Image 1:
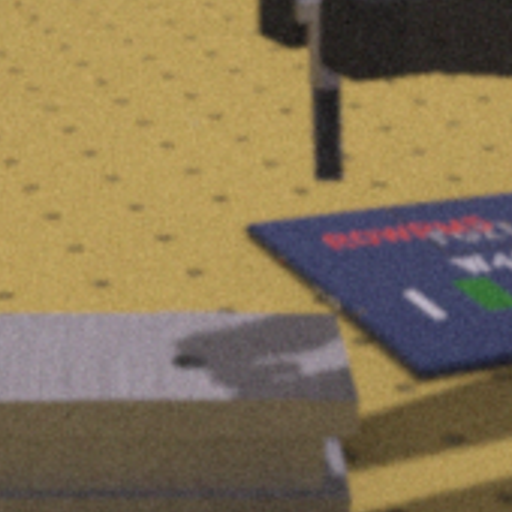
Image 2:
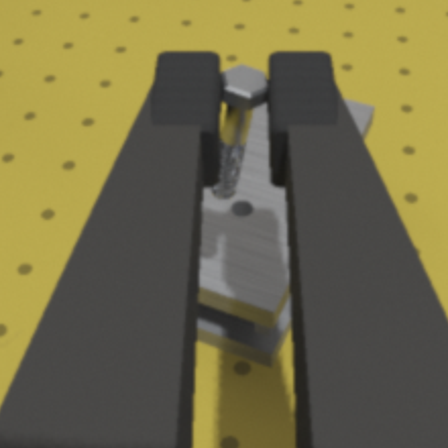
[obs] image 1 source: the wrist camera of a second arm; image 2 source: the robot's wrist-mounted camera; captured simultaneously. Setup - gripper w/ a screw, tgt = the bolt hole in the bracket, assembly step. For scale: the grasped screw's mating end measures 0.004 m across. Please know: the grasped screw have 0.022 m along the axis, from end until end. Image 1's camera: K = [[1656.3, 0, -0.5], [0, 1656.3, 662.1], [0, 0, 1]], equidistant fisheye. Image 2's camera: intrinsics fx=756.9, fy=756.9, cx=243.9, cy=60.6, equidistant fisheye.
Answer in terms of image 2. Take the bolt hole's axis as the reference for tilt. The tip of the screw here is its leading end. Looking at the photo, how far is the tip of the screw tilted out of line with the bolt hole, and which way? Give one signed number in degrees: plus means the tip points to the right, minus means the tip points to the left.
-9°
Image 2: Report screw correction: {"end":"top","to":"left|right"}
{"end":"top","to":"left"}
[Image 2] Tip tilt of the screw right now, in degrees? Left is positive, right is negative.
+9°
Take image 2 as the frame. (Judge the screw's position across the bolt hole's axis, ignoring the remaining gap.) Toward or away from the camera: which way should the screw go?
Away from the camera
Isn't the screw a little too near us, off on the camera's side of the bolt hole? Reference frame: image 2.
Yes
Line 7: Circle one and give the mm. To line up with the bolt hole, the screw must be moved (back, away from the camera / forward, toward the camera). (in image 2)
Back, away from the camera, 17.2 mm
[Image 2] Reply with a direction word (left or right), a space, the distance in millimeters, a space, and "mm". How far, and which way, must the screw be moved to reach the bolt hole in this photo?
right 3.2 mm
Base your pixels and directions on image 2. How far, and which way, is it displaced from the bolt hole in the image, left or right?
3.2 mm left
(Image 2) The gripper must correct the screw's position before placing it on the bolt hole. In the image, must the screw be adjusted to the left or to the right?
To the right
